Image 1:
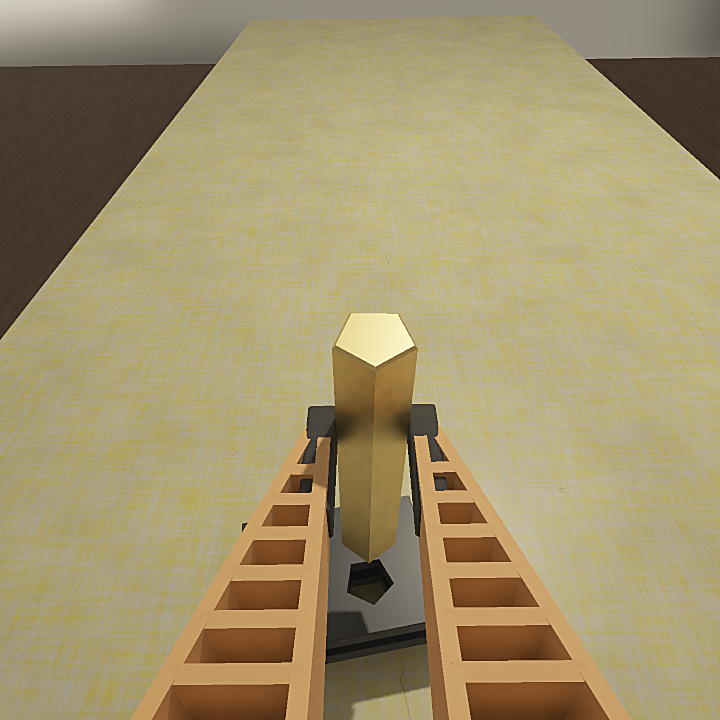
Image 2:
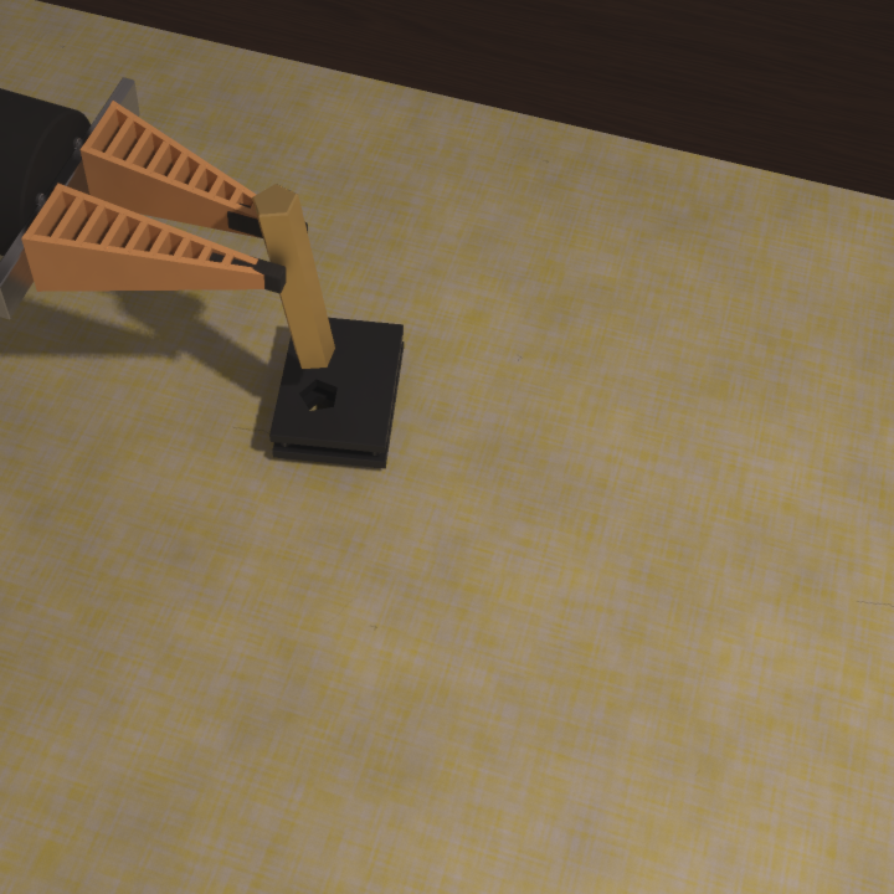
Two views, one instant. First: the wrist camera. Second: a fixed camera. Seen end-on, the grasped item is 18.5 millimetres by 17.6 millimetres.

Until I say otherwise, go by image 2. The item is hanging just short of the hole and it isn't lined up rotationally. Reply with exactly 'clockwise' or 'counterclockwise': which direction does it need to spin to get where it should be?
counterclockwise
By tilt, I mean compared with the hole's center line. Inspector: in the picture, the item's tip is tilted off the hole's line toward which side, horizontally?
Right
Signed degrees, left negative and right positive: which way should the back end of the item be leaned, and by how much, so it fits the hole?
+5.5°
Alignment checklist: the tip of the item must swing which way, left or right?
left
